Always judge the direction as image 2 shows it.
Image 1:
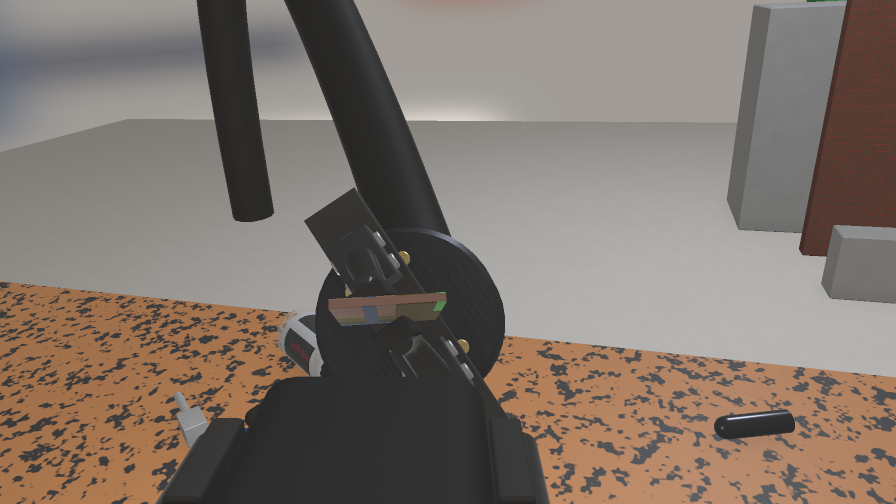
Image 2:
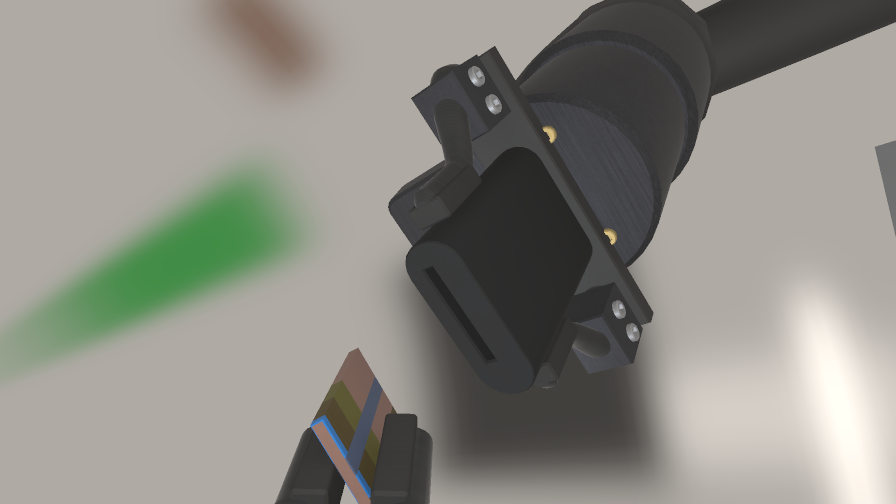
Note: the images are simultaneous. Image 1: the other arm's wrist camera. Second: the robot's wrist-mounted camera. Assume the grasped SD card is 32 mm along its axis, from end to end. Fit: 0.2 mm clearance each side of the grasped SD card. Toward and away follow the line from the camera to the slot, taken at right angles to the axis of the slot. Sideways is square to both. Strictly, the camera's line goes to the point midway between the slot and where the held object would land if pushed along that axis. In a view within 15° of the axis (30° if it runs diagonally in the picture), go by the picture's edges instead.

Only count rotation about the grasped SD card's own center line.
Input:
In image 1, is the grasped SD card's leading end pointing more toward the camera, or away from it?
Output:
Toward
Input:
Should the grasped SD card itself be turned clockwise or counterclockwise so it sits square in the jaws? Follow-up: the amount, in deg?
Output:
Clockwise, 30 degrees
